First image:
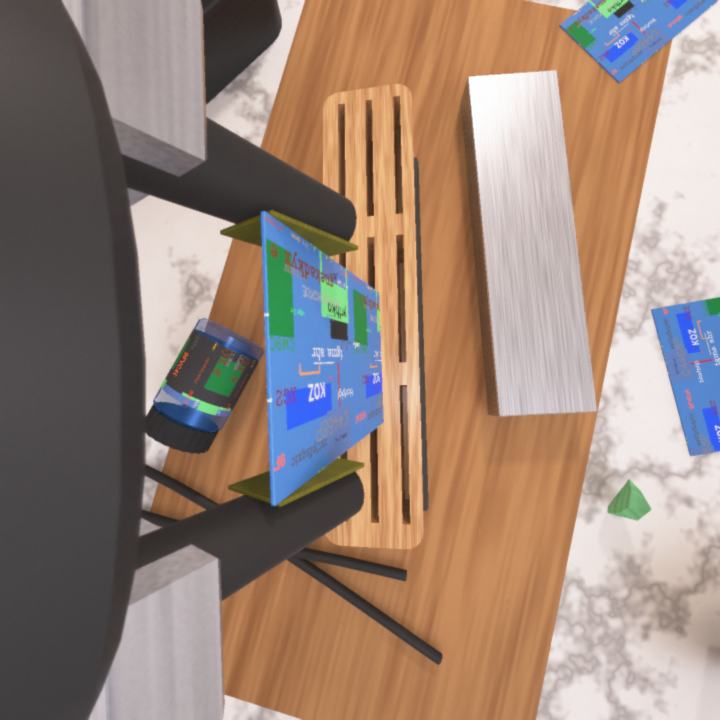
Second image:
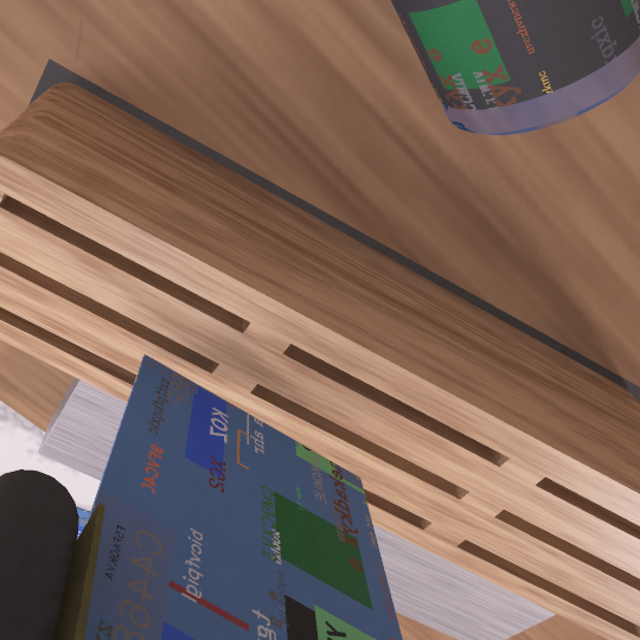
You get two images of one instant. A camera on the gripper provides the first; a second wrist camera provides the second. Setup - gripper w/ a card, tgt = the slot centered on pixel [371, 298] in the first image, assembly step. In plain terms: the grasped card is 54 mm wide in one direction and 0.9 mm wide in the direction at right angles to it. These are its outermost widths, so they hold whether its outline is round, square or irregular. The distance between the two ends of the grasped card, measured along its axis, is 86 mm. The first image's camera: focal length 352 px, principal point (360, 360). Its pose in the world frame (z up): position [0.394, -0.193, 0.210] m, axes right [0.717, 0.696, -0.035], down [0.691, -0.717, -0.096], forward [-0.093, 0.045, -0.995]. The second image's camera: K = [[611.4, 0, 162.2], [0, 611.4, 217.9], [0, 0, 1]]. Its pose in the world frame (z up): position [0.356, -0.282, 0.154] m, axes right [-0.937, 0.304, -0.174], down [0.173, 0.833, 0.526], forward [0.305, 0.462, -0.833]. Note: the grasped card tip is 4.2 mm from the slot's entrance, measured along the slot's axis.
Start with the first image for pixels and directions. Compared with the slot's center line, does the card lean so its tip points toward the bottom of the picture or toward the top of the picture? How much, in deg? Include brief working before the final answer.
Tip at (380, 357)
50 mm back along its center line: (337, 357)
If it were straight, that would be at (362, 339)
The difference has a component of 17.7 px toward the bottom of the picture
At about 3.56 px/mm, that's 17.7 / 3.56 = 5.0 mm
Its tail end leans asin(5.0 / 50) = 6° that way, so its tip points toward the top of the picture
=> up, 6 degrees

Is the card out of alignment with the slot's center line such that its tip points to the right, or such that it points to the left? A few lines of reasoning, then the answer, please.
Tip at (380, 357)
50 mm back along its center line: (337, 357)
If it were straight, that would be at (362, 339)
The difference has a component of 25.8 px to the left
At about 3.53 px/mm, that's 25.8 / 3.53 = 7.3 mm
Its tail end leans asin(7.3 / 50) = 8° that way, so its tip points to the right
=> right

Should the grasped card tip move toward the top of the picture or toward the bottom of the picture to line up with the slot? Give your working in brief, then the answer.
Tip at (380, 357), slot at (371, 298)
Gap along the axis ≈ 4.2 mm
Pushed straight in, it lands at (381, 358)
Its miss has a component of 59.8 px toward the bottom of the picture
Scale that way ≈ 2.28 px/mm
Offset = 59.8 / 2.28 = 26.2 mm
=> up

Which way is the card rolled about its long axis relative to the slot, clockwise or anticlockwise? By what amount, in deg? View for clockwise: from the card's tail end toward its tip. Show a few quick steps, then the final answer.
Across its tip, its midline runs from (378, 296) to (382, 418)
Matched to the slot, that would run from (378, 295) to (382, 418)
So it's rolled about 0°
=> 0 degrees
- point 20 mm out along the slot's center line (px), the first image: (365, 285)
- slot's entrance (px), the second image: (361, 443)
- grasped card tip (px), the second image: (252, 417)
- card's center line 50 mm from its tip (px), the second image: (254, 628)
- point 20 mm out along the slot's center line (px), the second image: (379, 521)
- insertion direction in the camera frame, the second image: [0.12, -0.44, 0.89]
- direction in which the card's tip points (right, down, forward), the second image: [0.13, -0.27, 0.95]
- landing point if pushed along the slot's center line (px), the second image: (251, 403)

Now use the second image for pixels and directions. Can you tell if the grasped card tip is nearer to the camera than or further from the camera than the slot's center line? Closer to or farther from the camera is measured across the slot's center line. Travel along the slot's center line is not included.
nearer

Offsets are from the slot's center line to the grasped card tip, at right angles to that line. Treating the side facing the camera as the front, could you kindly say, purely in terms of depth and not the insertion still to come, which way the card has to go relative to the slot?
Toward the back
